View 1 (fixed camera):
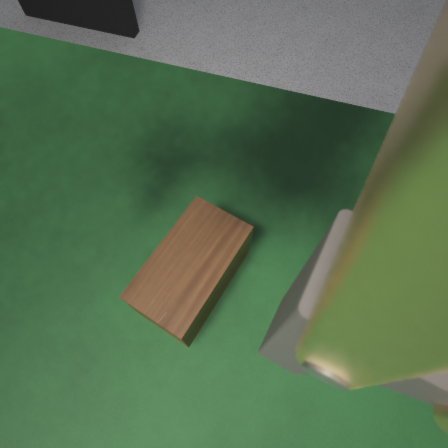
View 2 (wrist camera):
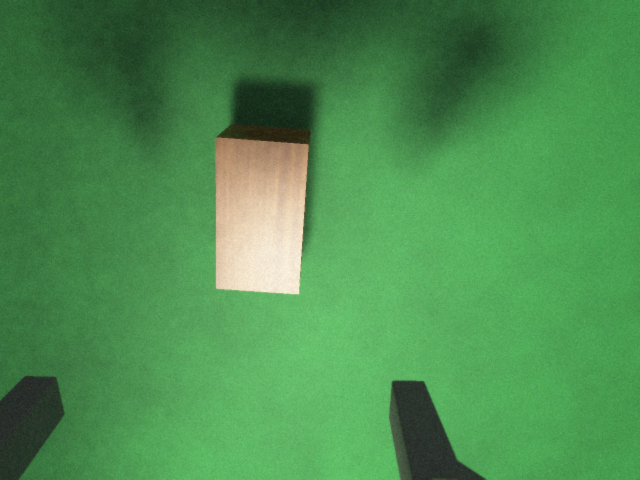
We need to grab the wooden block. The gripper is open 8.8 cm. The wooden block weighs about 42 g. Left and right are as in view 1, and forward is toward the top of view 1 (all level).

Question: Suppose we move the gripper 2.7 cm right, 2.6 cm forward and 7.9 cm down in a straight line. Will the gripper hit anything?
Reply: No.
